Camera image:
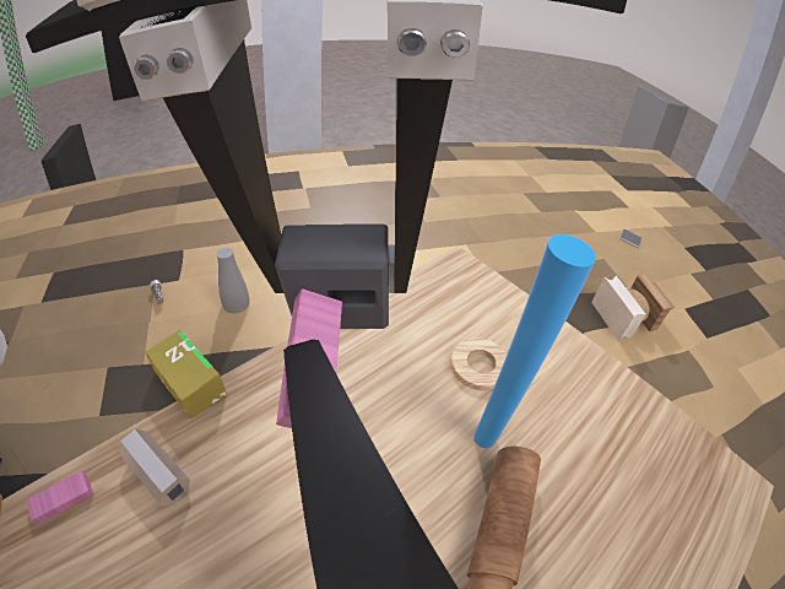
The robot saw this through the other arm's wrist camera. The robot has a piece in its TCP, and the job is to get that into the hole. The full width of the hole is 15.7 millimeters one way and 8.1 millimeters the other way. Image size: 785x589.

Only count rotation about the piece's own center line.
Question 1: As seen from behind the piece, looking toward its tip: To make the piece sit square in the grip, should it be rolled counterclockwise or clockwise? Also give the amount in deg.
28.8° counterclockwise
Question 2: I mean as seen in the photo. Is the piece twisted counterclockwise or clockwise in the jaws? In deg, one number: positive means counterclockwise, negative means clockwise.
-28.8
